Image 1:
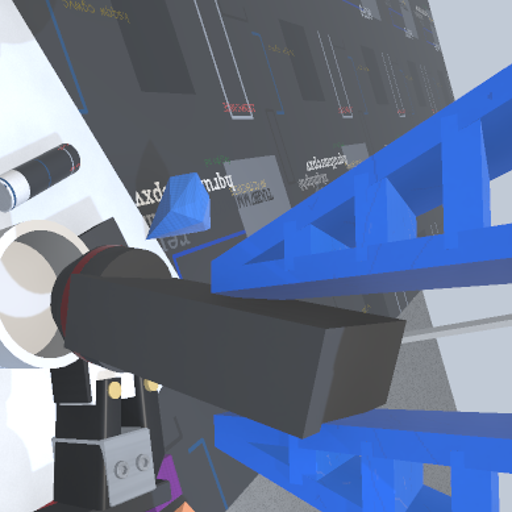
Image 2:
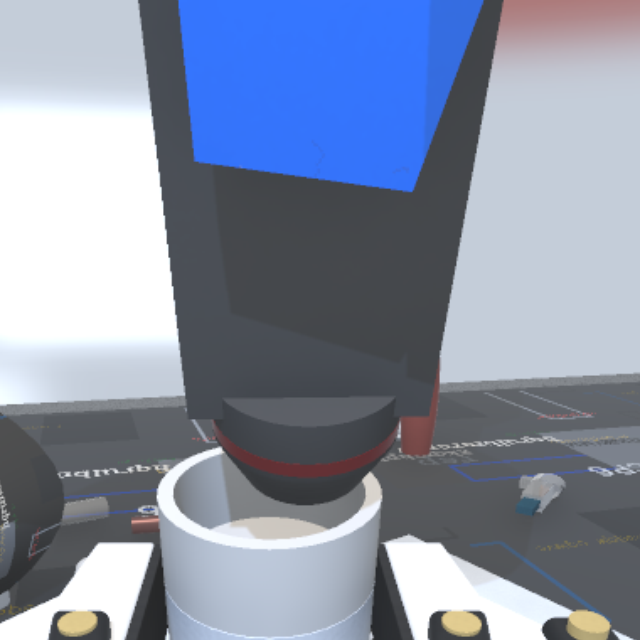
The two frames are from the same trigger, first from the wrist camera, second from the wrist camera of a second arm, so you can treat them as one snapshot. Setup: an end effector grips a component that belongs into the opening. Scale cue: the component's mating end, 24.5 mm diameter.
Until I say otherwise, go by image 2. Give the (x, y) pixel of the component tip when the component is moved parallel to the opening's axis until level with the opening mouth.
[303, 492]

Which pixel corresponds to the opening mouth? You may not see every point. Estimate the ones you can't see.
[269, 487]

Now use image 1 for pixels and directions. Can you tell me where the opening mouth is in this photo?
[50, 294]

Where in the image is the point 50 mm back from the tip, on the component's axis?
[297, 355]

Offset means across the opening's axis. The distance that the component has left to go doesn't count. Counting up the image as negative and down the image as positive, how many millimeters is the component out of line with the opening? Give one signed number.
+1.9 mm

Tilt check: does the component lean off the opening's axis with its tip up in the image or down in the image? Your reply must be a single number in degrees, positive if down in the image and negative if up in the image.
-15

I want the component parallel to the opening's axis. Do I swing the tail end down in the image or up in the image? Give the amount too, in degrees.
Up, 15°

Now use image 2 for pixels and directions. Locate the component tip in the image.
[304, 462]

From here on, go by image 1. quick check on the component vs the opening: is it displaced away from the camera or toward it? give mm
away from the camera, 4.6 mm

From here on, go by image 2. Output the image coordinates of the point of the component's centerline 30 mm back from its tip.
[309, 258]

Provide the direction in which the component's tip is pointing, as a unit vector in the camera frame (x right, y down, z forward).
[0.01, 0.73, 0.69]

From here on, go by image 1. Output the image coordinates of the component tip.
[81, 298]

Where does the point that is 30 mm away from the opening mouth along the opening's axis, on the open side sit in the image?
[155, 277]

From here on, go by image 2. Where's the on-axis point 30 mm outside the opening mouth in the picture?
[269, 275]

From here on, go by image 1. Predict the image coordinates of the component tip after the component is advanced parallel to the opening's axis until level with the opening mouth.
[67, 300]
